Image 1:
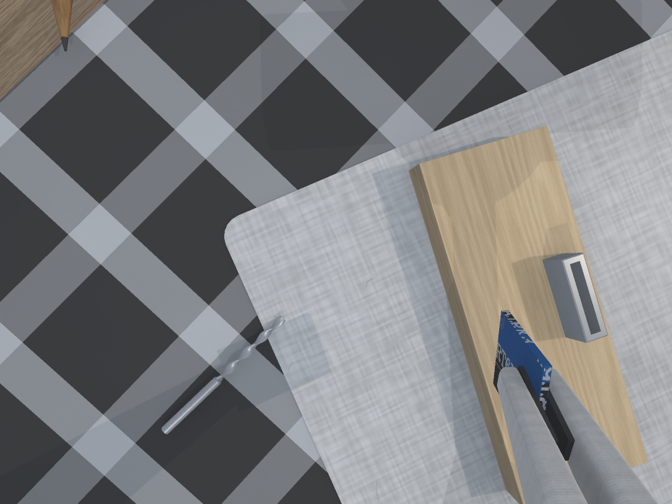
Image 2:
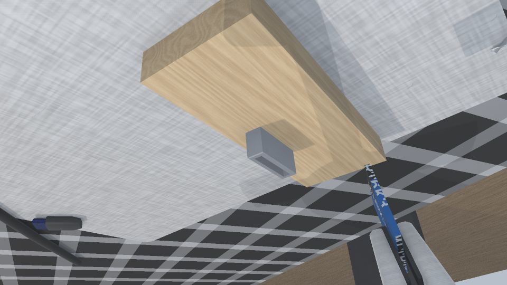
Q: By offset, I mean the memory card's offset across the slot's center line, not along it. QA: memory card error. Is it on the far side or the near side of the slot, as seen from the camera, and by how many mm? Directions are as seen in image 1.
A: Near side, 37.3 mm
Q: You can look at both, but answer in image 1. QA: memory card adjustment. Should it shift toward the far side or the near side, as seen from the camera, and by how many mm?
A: Far side, 37.3 mm
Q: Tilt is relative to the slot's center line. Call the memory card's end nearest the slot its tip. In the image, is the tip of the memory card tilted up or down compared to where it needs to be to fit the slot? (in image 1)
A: up
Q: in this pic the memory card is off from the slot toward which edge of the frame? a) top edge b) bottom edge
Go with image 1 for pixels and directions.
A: b
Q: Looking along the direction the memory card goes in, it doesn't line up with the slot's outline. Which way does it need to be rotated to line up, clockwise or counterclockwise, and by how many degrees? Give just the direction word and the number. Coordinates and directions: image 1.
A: counterclockwise 17
